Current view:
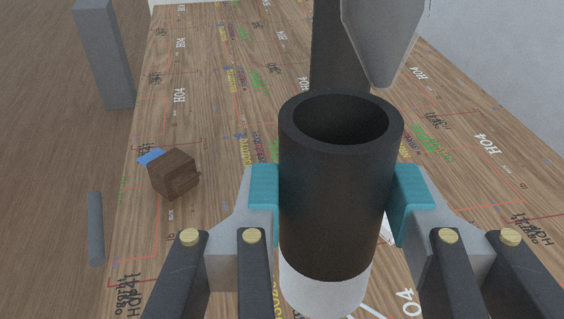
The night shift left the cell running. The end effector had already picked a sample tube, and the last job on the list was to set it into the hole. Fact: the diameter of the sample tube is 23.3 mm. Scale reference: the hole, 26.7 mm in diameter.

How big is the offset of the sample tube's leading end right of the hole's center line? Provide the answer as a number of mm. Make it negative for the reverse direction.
10
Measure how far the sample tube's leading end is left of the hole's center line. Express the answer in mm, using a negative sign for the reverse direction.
-10
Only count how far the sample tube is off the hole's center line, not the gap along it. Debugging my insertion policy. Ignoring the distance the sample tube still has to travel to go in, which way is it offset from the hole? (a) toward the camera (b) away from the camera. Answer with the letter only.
b
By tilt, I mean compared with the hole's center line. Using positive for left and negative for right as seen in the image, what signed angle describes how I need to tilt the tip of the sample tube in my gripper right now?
7°
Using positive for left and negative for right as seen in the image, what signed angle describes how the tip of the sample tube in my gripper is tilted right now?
-7°
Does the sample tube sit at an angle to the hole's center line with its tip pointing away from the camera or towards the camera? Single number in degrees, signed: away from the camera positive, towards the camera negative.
-3
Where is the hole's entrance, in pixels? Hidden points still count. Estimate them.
[340, 116]
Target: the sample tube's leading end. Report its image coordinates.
[381, 87]
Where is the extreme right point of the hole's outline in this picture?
[389, 122]
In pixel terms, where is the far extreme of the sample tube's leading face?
[382, 83]
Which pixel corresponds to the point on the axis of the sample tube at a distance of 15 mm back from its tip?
[383, 36]
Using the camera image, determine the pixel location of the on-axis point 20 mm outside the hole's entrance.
[347, 47]
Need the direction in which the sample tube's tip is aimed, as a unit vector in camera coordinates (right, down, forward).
[0.11, 0.82, 0.56]
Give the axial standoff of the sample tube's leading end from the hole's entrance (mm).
3
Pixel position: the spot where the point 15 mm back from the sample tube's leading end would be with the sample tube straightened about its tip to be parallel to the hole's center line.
[390, 37]
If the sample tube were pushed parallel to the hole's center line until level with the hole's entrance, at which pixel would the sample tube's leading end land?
[380, 96]
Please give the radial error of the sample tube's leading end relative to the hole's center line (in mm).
18
